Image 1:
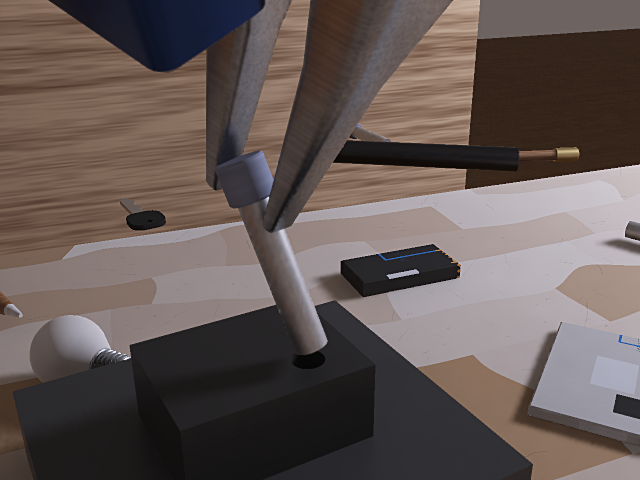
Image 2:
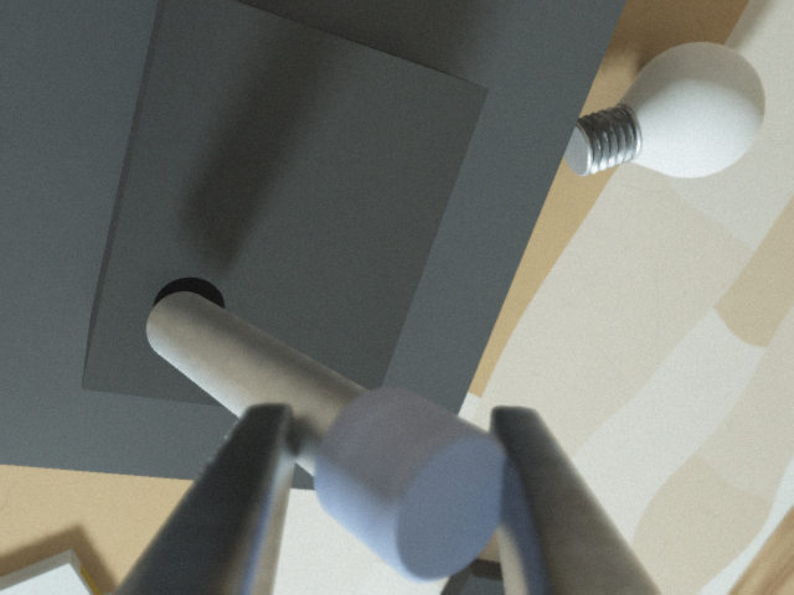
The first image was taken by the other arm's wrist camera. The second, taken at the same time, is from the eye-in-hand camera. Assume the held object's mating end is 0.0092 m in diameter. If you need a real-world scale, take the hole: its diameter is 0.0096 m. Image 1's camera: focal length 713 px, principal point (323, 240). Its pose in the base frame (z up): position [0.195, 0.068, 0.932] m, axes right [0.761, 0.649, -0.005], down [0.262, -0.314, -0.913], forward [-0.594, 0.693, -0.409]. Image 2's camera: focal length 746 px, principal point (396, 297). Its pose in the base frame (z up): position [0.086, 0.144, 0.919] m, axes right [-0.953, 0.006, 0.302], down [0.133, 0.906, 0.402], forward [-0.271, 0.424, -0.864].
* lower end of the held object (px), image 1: (311, 346)
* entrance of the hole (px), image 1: (307, 359)
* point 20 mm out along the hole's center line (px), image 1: (306, 294)
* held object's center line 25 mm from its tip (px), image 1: (278, 262)
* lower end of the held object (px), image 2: (181, 325)
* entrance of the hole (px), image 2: (189, 309)
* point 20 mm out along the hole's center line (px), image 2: (200, 382)
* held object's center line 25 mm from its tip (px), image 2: (274, 387)
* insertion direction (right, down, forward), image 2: [-0.30, -0.40, 0.86]
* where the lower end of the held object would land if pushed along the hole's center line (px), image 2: (179, 310)
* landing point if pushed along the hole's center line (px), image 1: (311, 361)
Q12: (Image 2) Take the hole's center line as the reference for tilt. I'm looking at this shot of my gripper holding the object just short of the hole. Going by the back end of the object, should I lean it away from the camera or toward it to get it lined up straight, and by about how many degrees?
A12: Away from the camera, 6.5°
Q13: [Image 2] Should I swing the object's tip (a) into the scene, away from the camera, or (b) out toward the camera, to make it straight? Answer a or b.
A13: b
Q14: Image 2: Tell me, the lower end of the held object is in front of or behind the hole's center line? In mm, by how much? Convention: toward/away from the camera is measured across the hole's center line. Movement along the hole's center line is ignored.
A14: 0.0 mm
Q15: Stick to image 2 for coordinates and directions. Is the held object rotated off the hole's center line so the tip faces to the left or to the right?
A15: left
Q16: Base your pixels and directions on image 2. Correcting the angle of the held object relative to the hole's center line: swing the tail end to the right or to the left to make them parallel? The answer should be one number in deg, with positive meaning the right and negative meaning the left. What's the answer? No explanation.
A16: -20.3
